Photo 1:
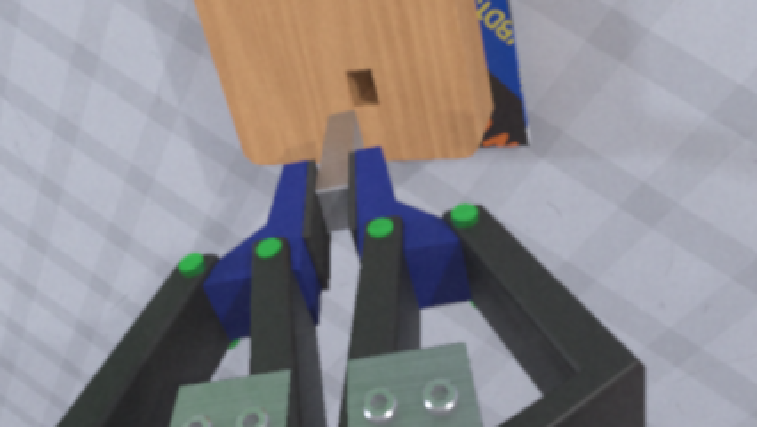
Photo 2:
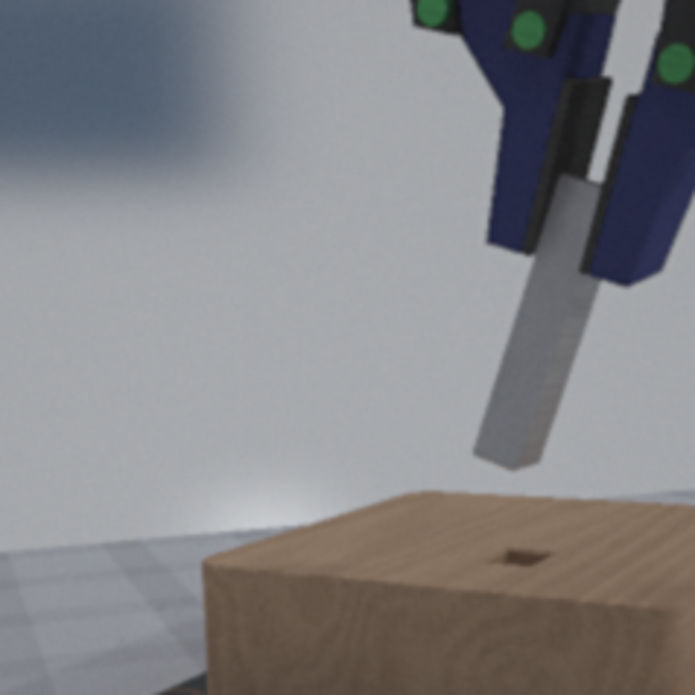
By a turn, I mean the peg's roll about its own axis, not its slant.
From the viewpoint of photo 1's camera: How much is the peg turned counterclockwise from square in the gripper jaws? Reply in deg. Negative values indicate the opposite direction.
0

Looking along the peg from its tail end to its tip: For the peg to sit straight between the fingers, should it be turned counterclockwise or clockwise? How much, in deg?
0 deg
